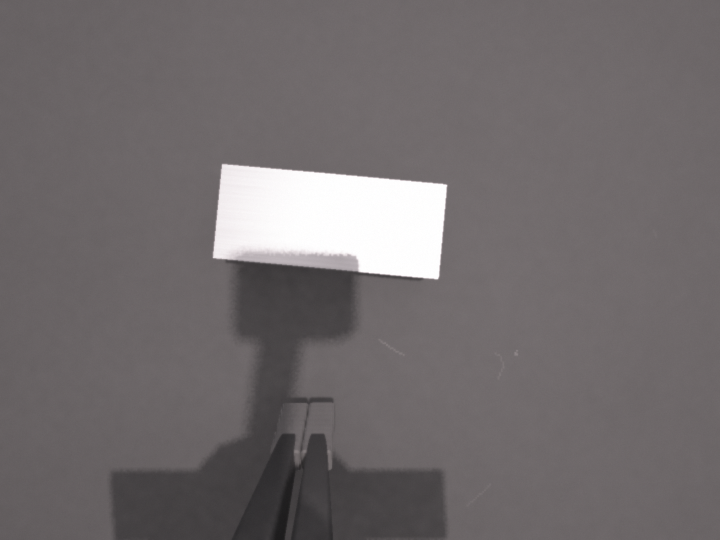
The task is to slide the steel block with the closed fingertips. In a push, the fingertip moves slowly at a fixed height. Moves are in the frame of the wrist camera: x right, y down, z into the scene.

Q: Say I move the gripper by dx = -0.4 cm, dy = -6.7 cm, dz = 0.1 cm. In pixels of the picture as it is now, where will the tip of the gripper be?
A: [296, 212]

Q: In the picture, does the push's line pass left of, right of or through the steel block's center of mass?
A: Left of it

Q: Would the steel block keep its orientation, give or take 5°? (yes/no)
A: no
